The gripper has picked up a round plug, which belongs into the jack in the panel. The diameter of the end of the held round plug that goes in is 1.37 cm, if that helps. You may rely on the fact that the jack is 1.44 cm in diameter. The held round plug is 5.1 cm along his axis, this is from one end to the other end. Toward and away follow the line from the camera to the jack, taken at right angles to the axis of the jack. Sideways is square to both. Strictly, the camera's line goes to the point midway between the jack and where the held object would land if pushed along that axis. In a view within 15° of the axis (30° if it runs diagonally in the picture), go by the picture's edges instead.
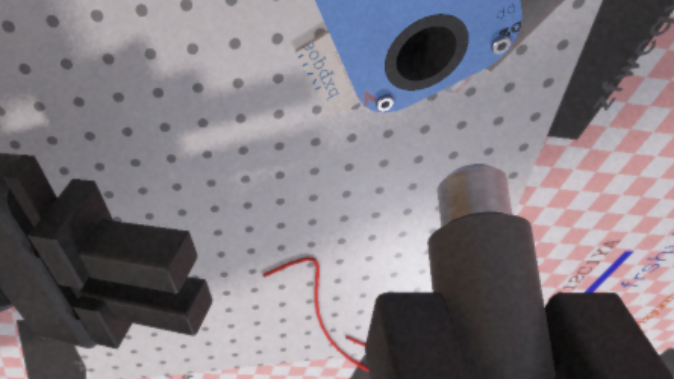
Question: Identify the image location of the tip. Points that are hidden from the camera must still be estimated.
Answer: [470, 176]
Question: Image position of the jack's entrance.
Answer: [426, 54]
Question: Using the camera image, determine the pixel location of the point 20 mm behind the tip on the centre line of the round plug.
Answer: [481, 263]
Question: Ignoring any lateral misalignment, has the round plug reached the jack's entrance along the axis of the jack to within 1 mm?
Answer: No
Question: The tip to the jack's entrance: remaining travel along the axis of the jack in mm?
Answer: 37.8 mm
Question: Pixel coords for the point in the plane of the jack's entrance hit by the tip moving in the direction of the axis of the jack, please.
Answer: [417, 65]
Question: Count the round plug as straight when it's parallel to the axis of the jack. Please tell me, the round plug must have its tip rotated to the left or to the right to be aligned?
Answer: To the left.
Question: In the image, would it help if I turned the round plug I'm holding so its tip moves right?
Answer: No
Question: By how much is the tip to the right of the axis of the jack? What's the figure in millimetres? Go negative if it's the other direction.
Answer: -2.6
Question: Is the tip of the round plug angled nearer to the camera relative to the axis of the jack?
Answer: Yes
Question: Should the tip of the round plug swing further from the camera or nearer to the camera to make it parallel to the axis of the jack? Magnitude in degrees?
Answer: Further, 7°
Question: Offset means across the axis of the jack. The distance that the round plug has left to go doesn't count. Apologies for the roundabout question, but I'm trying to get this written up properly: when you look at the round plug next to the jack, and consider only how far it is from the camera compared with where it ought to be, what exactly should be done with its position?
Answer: Move it closer to the camera
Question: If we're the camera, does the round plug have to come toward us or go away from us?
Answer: toward us
